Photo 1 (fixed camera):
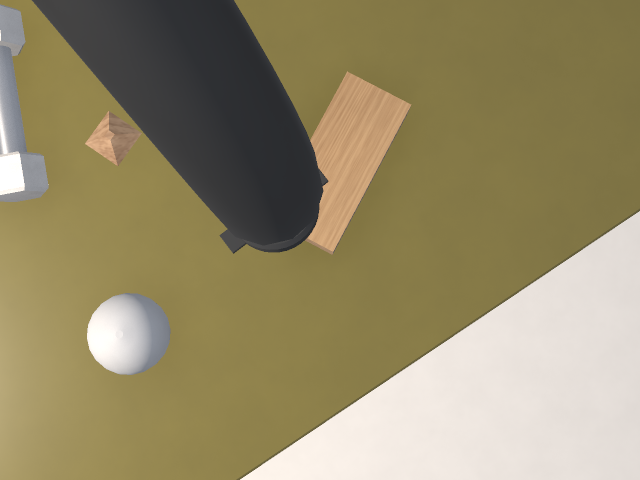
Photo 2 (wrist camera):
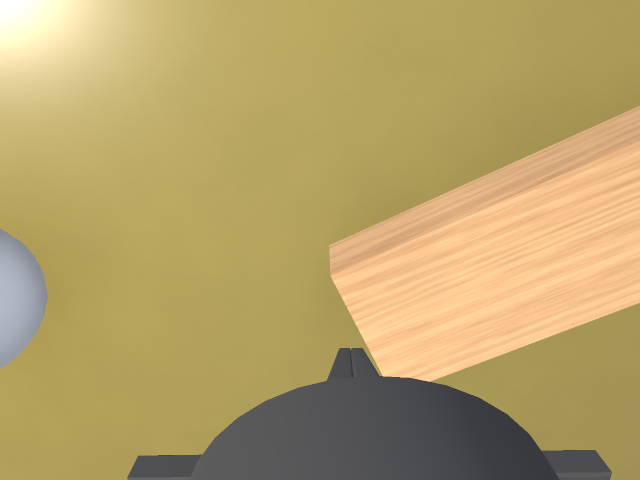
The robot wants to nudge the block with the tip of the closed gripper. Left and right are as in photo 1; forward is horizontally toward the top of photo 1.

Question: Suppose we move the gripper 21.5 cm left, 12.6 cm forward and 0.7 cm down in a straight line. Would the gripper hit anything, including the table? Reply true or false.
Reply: false
